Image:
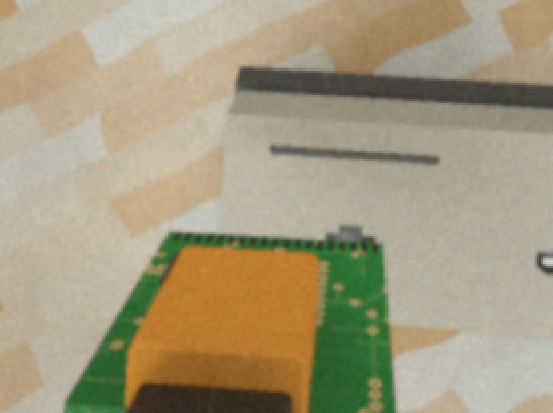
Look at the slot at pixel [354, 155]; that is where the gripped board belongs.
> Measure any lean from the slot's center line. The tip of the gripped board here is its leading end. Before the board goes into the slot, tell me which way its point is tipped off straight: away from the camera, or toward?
Away

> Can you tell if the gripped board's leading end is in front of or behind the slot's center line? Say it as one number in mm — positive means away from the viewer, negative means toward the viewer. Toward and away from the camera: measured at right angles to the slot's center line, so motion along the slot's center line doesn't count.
+3.3
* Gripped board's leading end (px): [275, 240]
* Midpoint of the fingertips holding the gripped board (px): [247, 323]
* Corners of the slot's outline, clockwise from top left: [270, 145], [439, 156], [439, 165], [270, 154]
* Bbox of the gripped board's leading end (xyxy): [169, 230, 382, 251]
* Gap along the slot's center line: 35.9 mm
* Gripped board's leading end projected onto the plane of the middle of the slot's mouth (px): [295, 160]
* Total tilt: 3°
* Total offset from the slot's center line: 14.2 mm
